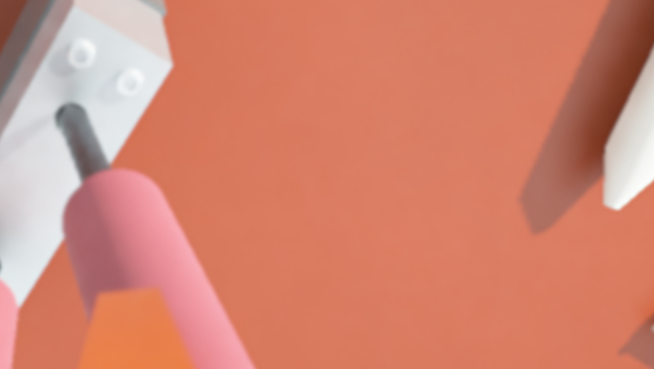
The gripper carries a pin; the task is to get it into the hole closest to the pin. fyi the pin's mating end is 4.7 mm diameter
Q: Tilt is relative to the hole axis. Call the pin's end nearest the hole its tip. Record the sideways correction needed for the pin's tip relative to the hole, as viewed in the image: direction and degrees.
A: Right, 9°
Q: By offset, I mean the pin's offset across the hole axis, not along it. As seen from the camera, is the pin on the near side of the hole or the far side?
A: near
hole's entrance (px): [71, 120]
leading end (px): [67, 106]
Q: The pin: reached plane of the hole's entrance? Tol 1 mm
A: yes
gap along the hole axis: 0.2 mm
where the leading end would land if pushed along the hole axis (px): [67, 106]
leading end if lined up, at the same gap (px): [71, 120]
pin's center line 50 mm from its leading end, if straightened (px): [59, 258]
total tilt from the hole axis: 9°
